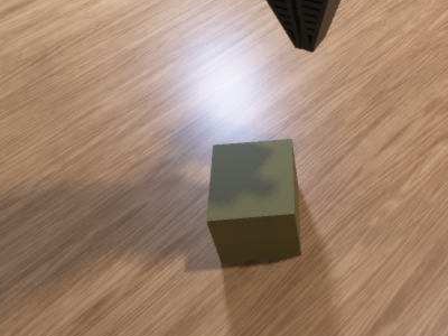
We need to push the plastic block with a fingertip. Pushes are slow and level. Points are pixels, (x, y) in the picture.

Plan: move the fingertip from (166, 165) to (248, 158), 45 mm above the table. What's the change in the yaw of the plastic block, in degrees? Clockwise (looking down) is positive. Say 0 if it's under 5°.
34
